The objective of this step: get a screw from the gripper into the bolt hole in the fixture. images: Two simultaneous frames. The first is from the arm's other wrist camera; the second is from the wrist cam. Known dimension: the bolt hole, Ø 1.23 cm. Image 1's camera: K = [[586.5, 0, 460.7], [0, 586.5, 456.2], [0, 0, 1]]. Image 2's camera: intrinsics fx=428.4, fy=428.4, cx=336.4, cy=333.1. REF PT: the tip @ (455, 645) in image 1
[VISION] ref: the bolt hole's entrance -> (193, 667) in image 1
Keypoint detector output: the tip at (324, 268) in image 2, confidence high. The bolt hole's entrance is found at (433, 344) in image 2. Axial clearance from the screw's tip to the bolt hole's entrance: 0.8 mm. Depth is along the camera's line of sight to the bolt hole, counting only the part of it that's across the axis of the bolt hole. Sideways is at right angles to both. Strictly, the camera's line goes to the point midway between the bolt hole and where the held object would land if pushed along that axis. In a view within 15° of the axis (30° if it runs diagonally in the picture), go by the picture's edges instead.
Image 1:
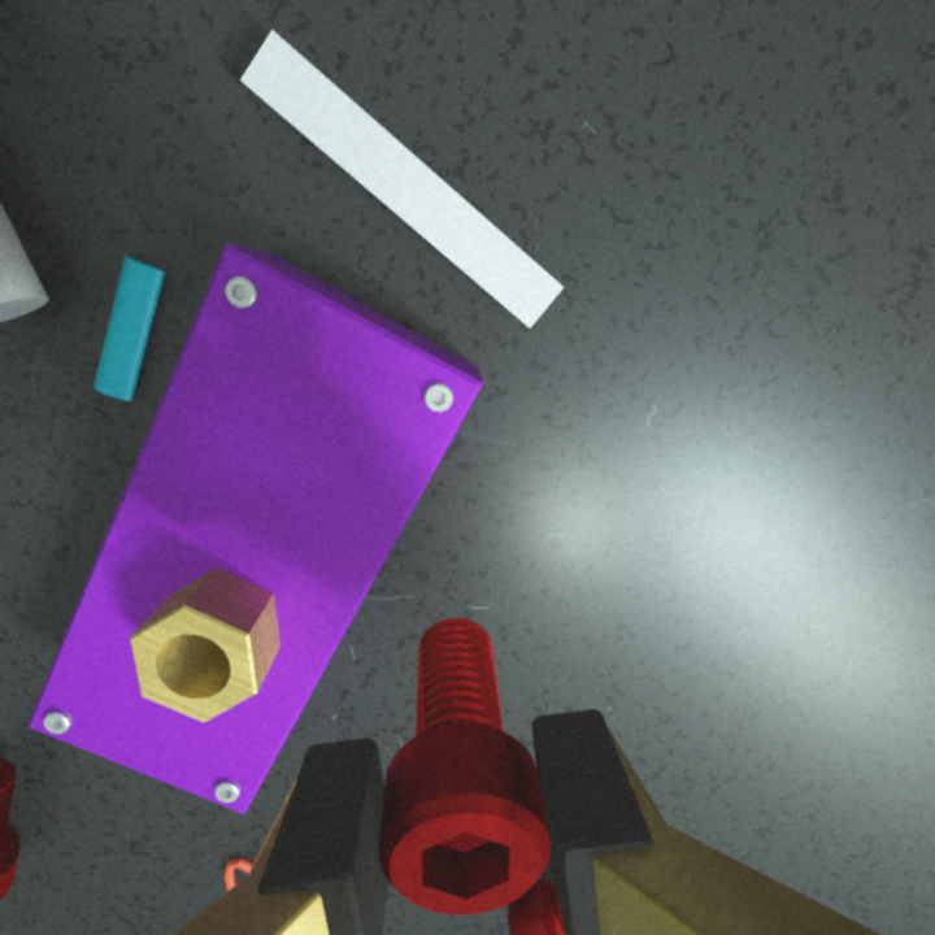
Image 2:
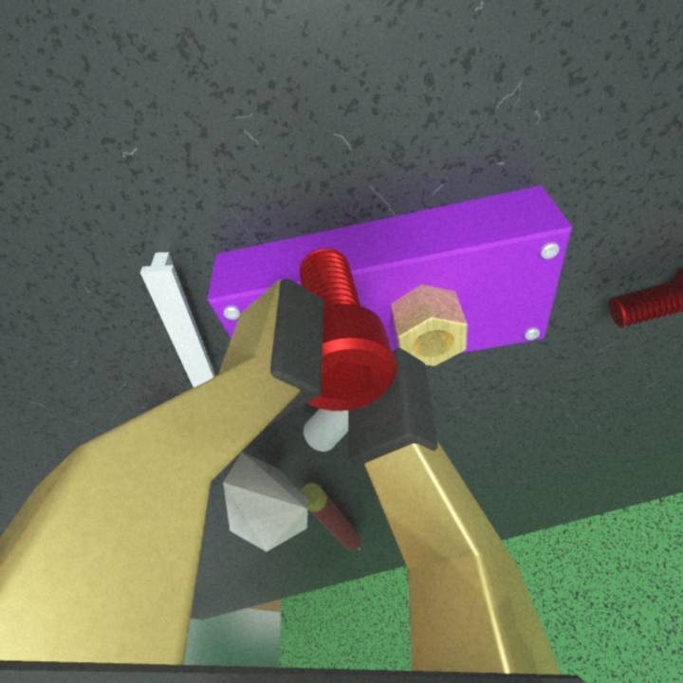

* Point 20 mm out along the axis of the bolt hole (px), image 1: (127, 760)
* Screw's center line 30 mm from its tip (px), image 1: (463, 822)
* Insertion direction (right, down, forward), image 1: [-0.01, -0.27, 0.96]
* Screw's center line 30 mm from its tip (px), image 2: (341, 361)
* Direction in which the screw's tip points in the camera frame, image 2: [-0.13, -0.67, 0.73]
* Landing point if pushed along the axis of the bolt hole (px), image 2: (324, 266)
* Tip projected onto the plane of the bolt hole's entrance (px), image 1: (455, 643)

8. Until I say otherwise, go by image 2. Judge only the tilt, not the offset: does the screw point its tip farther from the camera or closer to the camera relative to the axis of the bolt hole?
Farther

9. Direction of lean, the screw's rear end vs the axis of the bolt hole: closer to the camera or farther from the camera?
Closer

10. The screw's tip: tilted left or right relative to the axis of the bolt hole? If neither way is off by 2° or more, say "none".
Left

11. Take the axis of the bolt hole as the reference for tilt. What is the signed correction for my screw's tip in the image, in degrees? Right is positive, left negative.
5°

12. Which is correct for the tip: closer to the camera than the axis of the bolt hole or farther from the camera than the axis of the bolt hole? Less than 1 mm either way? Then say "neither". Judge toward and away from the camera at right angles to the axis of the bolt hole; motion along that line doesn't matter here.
Closer
